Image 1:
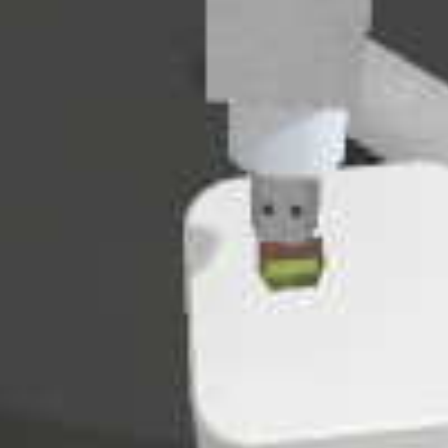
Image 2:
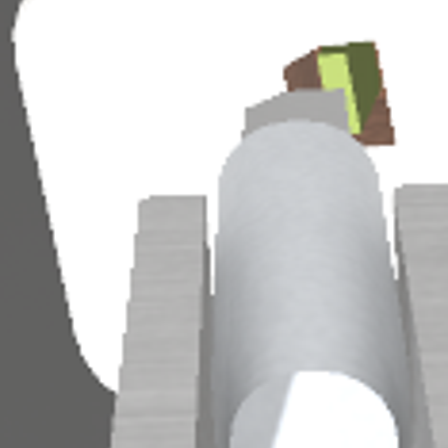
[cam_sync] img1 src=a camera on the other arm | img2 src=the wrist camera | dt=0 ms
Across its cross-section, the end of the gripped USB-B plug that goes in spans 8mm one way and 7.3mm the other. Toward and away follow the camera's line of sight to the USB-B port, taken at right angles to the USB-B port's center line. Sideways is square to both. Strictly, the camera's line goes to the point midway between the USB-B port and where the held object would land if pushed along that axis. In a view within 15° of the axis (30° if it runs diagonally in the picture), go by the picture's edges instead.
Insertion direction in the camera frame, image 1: [-0.03, 0.66, 0.75]
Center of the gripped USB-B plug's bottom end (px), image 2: [295, 142]

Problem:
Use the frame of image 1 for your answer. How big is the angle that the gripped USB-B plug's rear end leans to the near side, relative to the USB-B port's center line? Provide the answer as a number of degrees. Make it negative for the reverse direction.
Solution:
-11

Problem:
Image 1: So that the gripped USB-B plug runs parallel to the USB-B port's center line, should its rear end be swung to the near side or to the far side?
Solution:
Near side
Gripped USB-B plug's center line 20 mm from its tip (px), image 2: [303, 272]
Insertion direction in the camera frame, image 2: [0.25, -0.16, 0.96]

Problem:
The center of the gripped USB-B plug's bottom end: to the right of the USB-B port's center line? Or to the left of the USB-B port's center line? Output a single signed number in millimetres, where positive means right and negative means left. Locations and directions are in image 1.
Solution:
-0.3

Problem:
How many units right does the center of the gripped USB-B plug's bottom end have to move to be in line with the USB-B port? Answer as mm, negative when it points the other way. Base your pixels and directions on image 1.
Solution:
0.3
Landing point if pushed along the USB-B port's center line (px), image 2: [320, 96]

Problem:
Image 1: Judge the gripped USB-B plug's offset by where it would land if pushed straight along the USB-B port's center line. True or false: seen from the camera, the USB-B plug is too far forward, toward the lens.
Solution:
True

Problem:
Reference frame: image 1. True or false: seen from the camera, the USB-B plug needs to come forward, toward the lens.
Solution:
False
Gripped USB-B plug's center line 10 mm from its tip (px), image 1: [286, 162]
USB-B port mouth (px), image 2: [337, 98]
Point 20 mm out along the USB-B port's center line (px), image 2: [288, 194]
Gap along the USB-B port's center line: 10.3 mm
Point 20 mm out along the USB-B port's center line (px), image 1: [281, 167]

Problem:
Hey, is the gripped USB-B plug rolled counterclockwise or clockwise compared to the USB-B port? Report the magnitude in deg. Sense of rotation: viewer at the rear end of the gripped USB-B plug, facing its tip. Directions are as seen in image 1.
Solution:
8° clockwise

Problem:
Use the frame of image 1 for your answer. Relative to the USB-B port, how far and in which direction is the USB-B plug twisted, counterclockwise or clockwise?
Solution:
It's twisted 8° clockwise.
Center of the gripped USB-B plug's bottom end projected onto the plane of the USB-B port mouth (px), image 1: [289, 272]

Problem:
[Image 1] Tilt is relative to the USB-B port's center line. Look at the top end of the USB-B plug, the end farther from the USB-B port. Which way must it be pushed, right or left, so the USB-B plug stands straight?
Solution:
Left

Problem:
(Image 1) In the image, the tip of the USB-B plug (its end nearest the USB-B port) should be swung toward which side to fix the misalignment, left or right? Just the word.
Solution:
right
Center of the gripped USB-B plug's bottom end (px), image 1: [284, 224]
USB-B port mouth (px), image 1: [291, 263]

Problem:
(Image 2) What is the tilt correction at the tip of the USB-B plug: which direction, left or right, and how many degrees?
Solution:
Right, 12°
